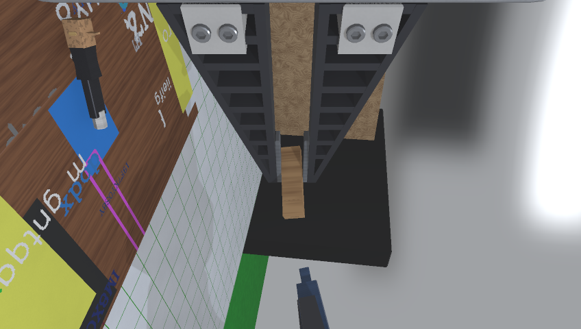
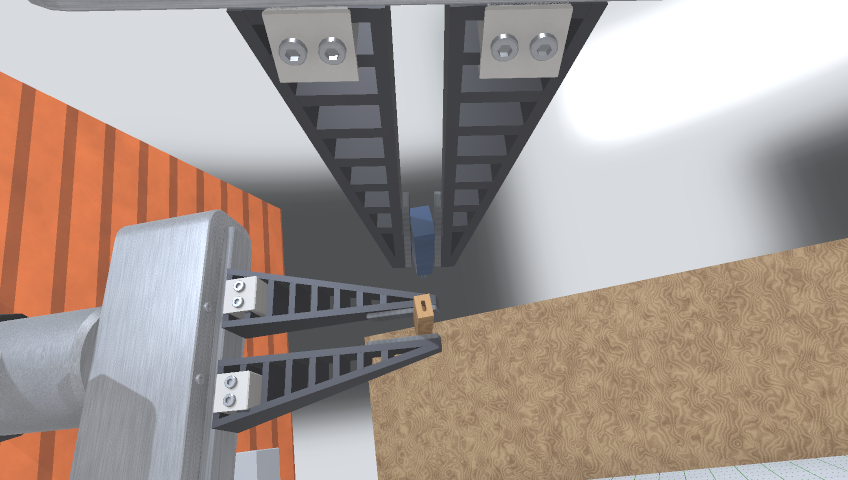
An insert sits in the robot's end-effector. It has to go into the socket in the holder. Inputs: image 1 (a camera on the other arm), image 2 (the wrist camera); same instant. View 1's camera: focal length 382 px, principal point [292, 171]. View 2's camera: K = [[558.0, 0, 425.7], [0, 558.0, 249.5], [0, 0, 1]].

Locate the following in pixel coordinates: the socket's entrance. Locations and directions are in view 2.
[423, 305]
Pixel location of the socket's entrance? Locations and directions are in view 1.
[293, 216]
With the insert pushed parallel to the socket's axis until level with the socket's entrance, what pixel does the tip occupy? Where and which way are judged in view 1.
[301, 216]
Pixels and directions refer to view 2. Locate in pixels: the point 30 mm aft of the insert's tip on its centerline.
[421, 225]
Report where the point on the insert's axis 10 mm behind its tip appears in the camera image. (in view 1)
[308, 290]
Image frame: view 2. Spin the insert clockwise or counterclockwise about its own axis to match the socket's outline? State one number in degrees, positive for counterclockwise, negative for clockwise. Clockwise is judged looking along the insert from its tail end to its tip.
0
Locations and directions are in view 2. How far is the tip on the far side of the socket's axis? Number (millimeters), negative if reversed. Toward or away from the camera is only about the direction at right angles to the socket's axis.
+3.5
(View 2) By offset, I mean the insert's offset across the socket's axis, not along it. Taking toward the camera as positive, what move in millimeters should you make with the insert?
3.5 mm
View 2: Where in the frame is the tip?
[422, 274]
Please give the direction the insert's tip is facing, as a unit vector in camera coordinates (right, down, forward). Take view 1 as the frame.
[-0.19, -0.92, 0.34]
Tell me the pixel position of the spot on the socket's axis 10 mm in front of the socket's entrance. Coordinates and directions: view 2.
[424, 296]
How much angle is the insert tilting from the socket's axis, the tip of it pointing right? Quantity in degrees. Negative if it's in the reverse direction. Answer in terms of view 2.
+2
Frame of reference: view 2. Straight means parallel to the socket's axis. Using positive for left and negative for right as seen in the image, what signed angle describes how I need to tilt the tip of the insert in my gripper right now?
2°
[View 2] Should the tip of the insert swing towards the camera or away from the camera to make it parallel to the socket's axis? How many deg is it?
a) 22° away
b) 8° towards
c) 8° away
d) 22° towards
c
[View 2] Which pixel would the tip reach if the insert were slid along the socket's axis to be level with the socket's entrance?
[421, 297]
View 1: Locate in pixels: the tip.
[303, 267]
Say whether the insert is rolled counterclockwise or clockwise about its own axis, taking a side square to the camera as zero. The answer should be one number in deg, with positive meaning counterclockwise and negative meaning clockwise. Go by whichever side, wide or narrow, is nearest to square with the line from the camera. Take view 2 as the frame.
+10
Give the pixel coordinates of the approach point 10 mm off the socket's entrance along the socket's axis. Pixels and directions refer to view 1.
[294, 237]
